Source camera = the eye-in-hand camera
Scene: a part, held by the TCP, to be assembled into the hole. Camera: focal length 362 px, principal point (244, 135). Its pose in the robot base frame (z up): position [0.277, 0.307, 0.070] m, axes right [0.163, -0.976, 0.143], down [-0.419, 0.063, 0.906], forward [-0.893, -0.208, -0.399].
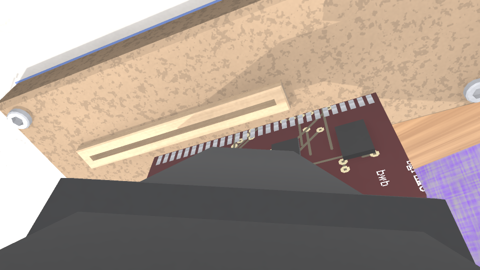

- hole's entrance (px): (176, 132)
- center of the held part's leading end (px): (257, 129)
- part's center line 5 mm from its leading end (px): (256, 141)
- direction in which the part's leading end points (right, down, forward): [0.04, -0.60, 0.80]
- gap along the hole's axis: 7 mm
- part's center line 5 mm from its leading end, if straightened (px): (256, 142)
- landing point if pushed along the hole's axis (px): (257, 114)
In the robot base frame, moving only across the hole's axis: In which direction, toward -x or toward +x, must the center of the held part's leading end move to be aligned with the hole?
-x
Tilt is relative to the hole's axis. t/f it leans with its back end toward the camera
true
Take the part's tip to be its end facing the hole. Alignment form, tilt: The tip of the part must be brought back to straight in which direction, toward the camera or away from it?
The tip must be brought back 2° toward the camera.
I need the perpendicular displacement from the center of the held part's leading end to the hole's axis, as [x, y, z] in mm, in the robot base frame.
[-10.4, 21.1, -1.0]
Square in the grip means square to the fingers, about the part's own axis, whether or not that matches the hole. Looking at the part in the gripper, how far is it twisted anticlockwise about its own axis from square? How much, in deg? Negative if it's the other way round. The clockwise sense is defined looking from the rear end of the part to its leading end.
23
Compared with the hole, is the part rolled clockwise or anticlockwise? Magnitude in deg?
clockwise, 1°
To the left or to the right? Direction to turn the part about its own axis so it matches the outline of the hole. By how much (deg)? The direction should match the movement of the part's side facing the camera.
left, 1°
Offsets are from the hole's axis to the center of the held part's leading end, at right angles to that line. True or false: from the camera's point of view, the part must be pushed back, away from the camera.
True
